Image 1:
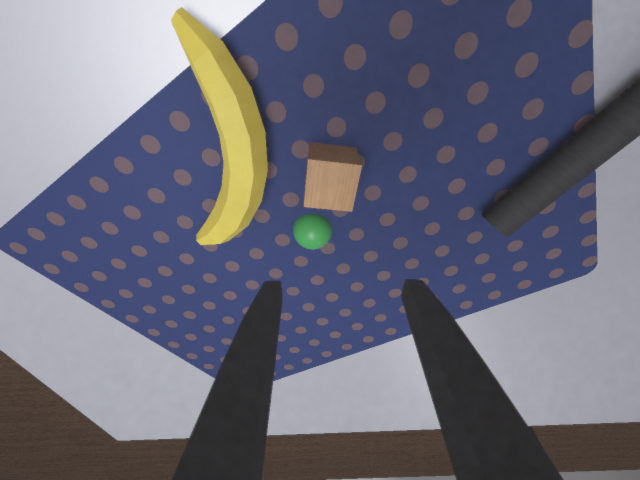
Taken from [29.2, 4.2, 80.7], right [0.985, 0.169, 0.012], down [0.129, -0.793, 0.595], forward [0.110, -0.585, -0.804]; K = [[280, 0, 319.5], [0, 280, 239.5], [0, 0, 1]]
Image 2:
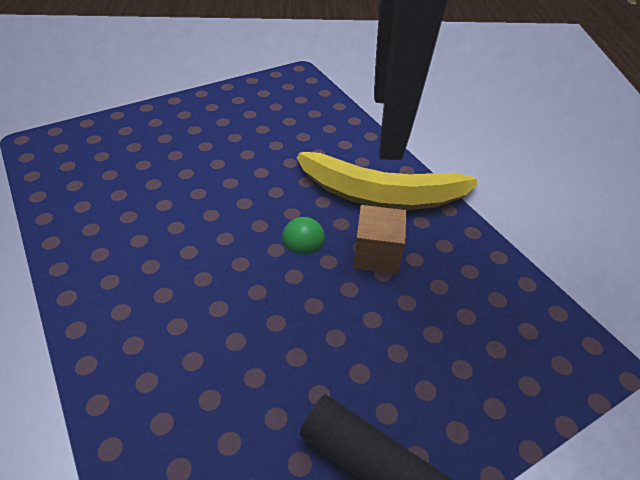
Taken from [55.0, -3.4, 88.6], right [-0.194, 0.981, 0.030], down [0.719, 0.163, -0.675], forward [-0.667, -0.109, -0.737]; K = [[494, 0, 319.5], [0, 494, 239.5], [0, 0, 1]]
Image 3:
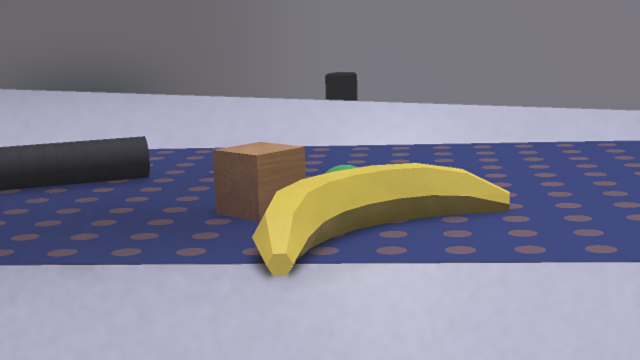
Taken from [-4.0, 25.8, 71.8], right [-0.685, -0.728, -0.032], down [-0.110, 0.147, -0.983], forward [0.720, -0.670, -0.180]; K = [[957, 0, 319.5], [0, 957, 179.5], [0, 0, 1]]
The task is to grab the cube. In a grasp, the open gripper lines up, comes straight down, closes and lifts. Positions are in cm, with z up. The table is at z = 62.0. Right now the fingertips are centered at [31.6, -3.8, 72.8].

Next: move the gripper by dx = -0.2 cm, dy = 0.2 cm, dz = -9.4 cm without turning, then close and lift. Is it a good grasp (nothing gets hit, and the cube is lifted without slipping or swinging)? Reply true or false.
true

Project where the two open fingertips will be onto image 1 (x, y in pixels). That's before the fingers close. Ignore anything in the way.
[292, 183] and [365, 182]

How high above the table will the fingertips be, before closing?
1.4 cm

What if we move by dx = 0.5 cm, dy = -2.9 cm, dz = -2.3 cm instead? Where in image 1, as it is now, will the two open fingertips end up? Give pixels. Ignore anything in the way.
[291, 294] and [382, 293]

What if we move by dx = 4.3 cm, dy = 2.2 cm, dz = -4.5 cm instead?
[379, 202] and [476, 201]

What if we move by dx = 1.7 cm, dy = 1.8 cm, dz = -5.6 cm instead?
[326, 191] and [418, 190]

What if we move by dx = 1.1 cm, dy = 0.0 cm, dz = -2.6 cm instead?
[309, 251] and [411, 250]

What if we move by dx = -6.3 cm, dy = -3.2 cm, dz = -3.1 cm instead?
[164, 273] and [256, 272]

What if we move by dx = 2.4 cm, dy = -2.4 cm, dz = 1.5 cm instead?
[331, 360] and [447, 358]

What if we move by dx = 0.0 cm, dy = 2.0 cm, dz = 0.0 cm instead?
[286, 250] and [421, 249]

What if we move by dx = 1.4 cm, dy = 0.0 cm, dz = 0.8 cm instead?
[315, 306] and [441, 305]
